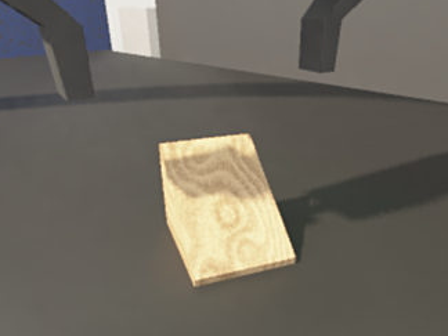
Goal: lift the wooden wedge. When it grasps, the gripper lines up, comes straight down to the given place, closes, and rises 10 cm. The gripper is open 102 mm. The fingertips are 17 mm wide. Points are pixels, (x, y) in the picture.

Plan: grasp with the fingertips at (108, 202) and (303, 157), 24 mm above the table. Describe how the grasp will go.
It's held firmly, and lifts cleanly.
